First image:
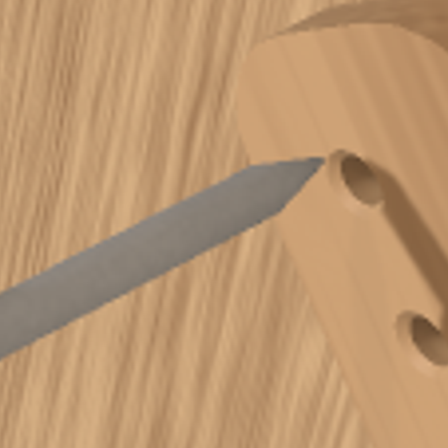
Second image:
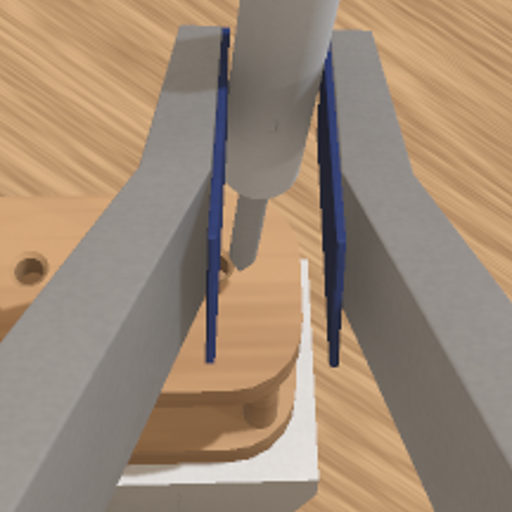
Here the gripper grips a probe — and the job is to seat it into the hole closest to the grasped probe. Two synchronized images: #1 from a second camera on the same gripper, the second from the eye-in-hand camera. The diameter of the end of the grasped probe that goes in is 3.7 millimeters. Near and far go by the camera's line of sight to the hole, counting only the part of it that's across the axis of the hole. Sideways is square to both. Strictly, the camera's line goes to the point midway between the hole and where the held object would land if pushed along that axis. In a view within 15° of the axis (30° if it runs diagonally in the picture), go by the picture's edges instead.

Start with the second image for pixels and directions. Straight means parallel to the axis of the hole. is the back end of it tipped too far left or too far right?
right

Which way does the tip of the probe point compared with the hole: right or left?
Left

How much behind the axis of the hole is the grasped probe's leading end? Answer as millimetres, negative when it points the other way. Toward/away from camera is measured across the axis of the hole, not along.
-2.3

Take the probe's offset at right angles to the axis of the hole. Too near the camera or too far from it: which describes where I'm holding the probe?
Too near the camera.

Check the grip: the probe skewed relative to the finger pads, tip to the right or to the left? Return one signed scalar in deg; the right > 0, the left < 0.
-3.5

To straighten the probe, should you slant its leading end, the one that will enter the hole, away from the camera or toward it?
toward

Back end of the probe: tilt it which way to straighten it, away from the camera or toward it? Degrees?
Away from the camera, 4.3°

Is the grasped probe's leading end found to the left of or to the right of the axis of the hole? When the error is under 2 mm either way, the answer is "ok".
Right

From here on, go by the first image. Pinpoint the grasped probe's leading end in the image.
(321, 160)

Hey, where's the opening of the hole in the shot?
(354, 184)

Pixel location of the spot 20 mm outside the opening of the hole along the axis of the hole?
(140, 309)

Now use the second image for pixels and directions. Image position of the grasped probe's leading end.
(239, 269)

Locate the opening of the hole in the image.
(214, 265)

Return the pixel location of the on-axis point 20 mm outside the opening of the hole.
(214, 196)

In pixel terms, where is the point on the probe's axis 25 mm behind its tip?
(253, 193)

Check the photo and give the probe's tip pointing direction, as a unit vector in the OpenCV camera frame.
[-0.09, 0.52, 0.85]

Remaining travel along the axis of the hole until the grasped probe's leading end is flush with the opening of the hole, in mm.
3.4 mm

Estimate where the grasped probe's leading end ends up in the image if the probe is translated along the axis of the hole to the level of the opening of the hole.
(239, 280)

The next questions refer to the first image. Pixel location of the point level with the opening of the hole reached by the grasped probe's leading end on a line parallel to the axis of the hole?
(356, 140)
